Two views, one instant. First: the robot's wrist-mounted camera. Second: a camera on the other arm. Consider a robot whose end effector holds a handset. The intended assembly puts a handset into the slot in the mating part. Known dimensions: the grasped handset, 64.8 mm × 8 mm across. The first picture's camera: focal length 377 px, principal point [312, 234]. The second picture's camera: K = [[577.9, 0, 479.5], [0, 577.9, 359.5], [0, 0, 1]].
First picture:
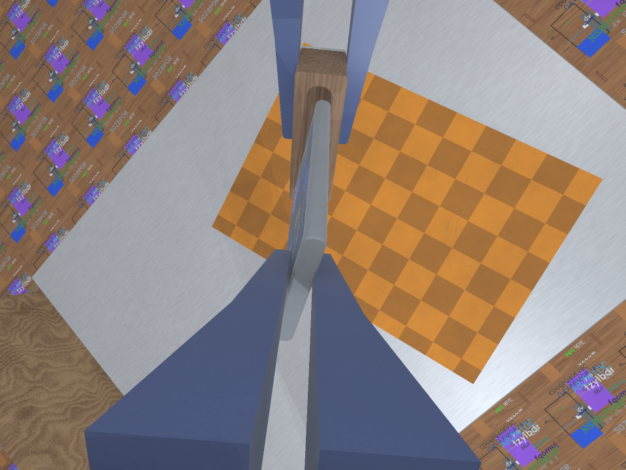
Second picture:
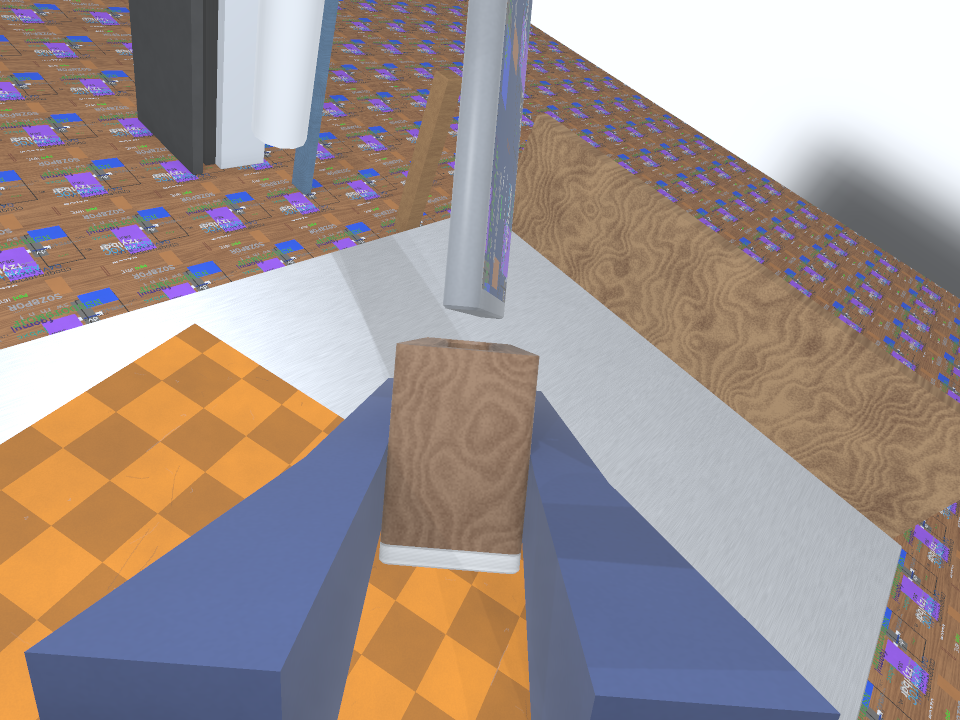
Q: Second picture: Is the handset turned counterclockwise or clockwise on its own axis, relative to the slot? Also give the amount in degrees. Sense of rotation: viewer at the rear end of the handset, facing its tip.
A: clockwise, 8 degrees
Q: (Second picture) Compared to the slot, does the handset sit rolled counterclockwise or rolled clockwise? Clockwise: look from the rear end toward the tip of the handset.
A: clockwise
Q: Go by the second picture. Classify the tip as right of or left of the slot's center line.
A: right
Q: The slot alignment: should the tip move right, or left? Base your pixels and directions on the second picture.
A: left
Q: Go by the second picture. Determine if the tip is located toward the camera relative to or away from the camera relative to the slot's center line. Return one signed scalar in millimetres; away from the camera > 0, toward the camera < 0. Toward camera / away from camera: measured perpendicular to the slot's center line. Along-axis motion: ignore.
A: 0
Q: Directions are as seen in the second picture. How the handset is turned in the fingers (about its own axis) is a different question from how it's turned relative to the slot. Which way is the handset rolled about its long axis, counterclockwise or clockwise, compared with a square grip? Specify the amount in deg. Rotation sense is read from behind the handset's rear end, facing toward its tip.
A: clockwise, 8 degrees
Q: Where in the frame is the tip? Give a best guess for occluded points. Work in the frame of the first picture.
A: [310, 152]
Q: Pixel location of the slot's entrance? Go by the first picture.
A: [314, 145]
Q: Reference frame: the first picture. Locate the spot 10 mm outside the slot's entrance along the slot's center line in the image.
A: [314, 154]
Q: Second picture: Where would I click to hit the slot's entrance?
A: [468, 344]
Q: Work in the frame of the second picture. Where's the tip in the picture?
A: [478, 314]
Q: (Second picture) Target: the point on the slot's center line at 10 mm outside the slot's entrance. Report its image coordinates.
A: [472, 306]
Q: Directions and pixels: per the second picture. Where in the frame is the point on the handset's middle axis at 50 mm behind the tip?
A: [495, 122]
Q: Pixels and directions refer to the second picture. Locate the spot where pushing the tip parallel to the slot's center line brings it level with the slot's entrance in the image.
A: [476, 344]
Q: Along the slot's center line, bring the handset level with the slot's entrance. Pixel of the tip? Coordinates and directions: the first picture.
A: [311, 145]
